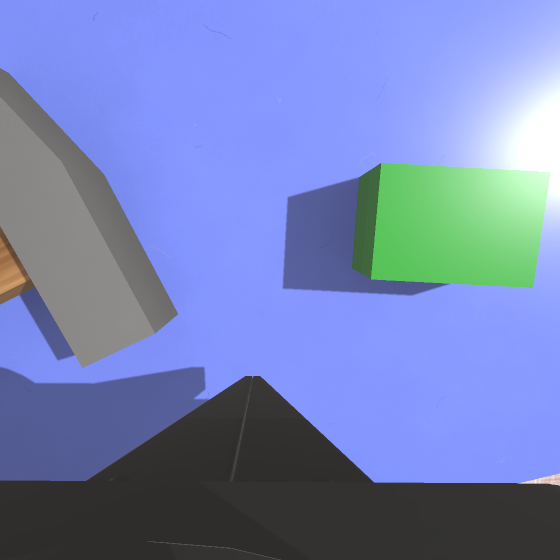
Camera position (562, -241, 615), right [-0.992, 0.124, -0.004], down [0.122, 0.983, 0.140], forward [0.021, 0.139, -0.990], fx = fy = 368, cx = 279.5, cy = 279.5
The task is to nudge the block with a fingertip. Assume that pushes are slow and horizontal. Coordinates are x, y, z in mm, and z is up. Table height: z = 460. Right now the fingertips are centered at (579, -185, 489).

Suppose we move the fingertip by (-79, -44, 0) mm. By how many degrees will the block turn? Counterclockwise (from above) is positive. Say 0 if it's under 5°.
0
